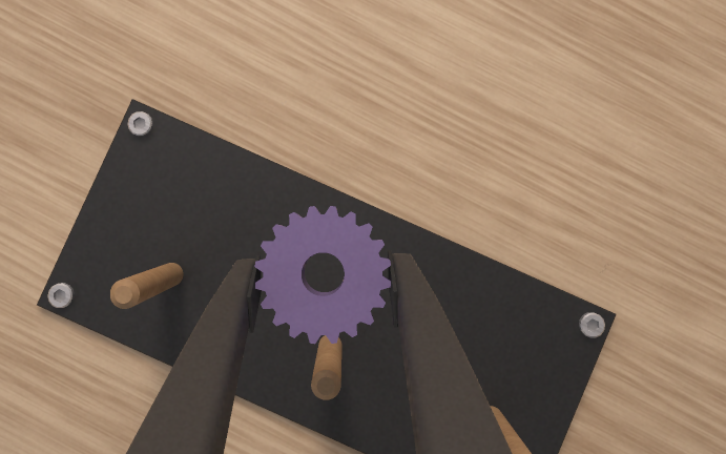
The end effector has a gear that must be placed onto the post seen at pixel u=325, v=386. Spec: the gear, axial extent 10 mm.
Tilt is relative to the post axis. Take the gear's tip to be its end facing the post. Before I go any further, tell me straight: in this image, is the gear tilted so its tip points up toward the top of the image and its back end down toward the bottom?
No

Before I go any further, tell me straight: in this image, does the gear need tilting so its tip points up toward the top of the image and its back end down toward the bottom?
Yes

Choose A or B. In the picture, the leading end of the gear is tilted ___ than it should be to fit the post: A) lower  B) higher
A

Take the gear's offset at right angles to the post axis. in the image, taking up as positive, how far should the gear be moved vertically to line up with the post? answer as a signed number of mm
-26.6 mm
